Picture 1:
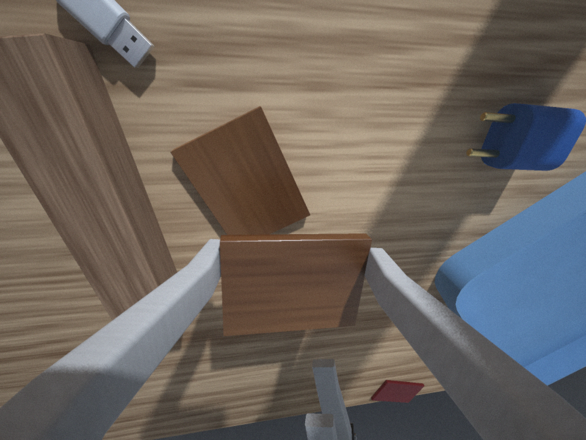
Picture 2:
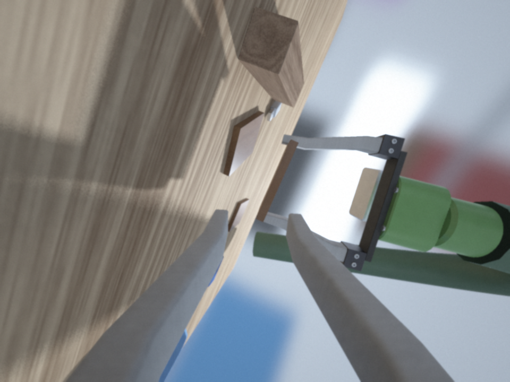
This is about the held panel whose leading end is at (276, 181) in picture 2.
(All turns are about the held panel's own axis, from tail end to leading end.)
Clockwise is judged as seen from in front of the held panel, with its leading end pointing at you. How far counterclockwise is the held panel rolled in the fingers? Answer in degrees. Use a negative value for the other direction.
-9

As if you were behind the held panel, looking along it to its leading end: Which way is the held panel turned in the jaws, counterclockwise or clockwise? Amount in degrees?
counterclockwise, 9°

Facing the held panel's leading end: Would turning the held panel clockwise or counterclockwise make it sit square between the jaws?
counterclockwise

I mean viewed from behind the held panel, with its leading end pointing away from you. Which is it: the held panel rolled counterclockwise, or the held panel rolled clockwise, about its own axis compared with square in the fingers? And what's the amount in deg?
counterclockwise, 9°
